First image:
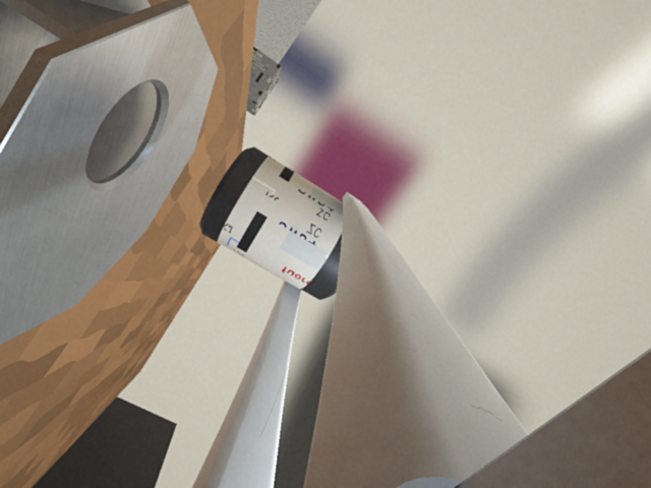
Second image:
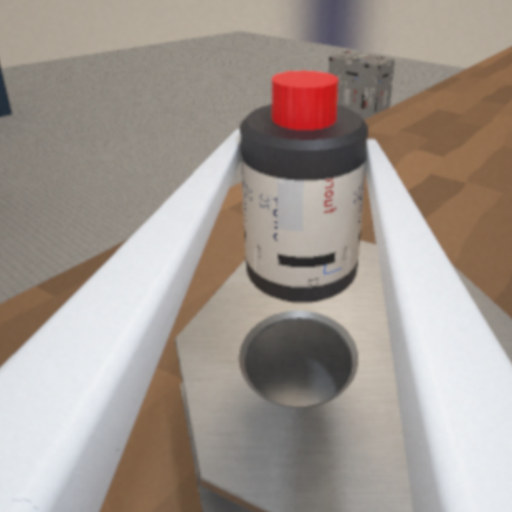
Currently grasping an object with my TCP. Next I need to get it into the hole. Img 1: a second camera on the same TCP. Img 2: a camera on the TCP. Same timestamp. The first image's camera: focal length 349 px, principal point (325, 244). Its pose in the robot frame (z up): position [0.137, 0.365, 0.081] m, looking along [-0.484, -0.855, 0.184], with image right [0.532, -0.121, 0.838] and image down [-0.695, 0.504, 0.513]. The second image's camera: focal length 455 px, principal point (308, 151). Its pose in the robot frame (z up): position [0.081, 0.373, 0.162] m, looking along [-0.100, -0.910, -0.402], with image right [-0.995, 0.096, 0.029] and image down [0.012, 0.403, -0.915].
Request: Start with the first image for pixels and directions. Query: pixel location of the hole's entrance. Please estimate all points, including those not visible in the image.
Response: (131, 137)
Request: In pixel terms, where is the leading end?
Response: (224, 188)
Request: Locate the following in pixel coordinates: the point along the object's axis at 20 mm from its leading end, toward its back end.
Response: (271, 215)
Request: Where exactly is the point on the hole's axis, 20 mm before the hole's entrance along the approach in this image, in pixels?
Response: (184, 169)
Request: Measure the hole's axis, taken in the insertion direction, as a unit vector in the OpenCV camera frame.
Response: [-0.84, -0.51, -0.18]
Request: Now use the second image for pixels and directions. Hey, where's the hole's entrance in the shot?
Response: (299, 353)
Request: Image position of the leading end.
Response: (301, 268)
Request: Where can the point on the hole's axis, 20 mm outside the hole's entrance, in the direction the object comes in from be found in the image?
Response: (300, 310)
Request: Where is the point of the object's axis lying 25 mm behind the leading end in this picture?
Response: (302, 205)
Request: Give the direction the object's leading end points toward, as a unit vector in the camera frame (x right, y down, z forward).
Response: [-0.02, 0.92, 0.40]
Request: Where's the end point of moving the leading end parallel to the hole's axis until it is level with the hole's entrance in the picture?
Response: (299, 343)
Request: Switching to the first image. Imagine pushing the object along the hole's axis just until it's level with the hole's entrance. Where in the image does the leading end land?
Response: (139, 136)
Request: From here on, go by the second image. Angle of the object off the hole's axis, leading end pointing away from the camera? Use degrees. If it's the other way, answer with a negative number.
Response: 0.0
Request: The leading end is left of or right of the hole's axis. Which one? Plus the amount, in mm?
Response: Right, 0.2 mm
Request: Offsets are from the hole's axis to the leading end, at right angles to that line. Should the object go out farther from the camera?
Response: No
